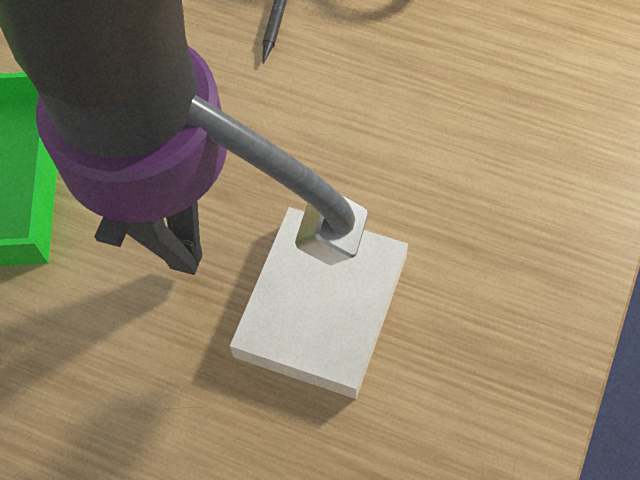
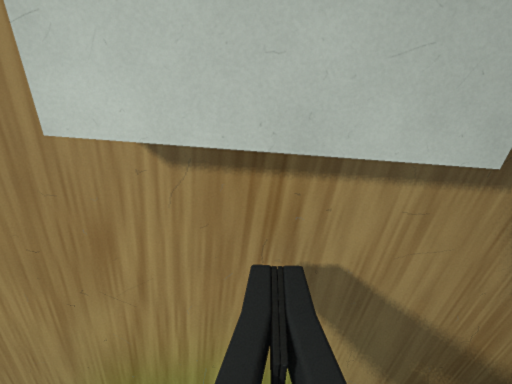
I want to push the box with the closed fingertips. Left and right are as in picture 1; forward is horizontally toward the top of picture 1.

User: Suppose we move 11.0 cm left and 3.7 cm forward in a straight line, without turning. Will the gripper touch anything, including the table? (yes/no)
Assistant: yes
